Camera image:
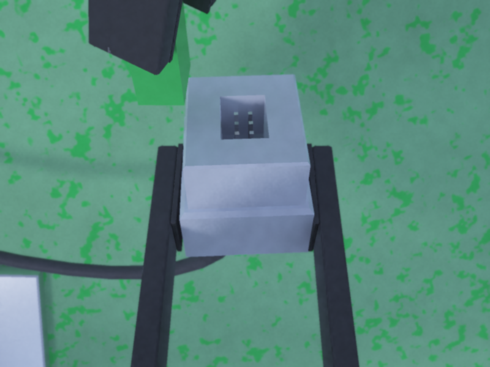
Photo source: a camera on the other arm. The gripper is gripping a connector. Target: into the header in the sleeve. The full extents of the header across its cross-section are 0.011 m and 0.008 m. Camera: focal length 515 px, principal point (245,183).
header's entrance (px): (243,116)
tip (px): (165,85)
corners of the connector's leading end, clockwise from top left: (148,65), (190,66), (184,106), (138,106)
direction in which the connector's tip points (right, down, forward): [0.01, 0.64, 0.77]
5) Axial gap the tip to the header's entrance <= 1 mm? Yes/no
no
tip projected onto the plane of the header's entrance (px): (168,107)
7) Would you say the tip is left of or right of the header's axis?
left
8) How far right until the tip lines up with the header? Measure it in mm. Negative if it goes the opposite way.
+13
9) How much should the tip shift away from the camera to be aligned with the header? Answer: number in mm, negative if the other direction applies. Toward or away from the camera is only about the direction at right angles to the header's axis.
-4
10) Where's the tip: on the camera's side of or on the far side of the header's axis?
far side
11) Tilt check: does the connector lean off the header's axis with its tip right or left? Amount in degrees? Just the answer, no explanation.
1° right
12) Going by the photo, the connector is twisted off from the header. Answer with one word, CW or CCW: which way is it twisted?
CW
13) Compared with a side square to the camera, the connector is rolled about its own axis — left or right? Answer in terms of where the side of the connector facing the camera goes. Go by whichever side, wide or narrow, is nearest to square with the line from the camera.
left
